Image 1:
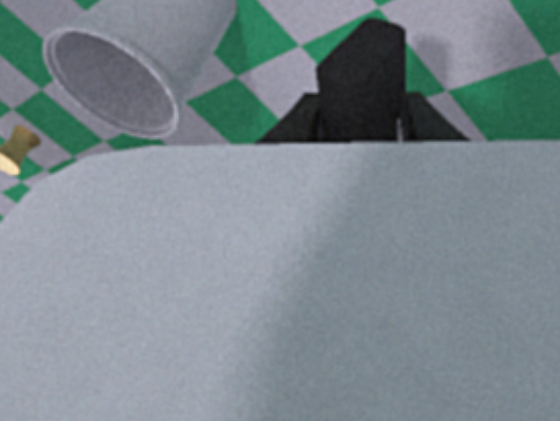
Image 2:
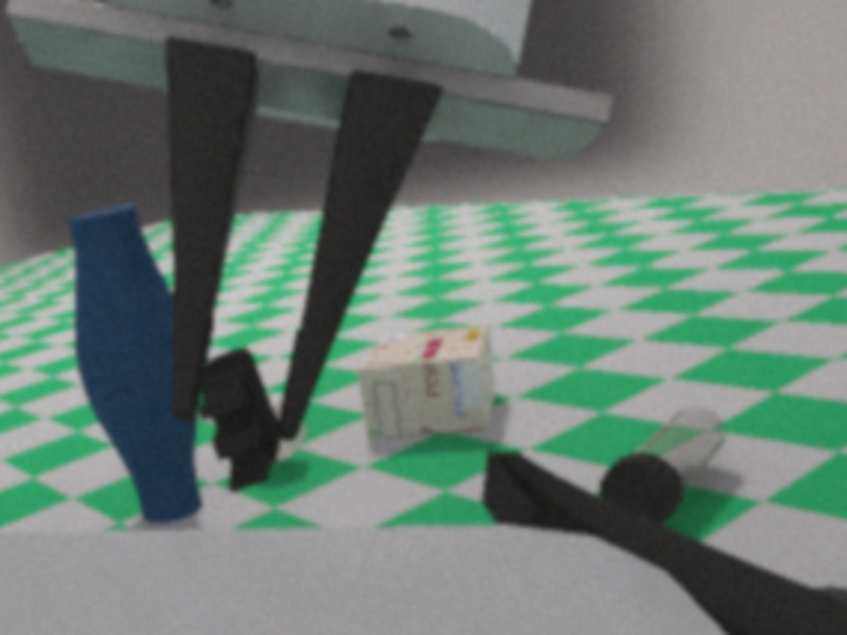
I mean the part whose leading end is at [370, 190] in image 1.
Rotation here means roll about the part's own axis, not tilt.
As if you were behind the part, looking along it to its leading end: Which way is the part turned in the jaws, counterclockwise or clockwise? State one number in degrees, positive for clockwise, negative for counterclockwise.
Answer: 31

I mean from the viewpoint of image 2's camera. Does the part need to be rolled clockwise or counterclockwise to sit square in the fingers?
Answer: Clockwise

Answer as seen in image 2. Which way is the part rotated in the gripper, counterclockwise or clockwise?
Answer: Counterclockwise

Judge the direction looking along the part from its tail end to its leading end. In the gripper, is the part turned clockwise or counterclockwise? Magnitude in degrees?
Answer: Clockwise, 31 degrees
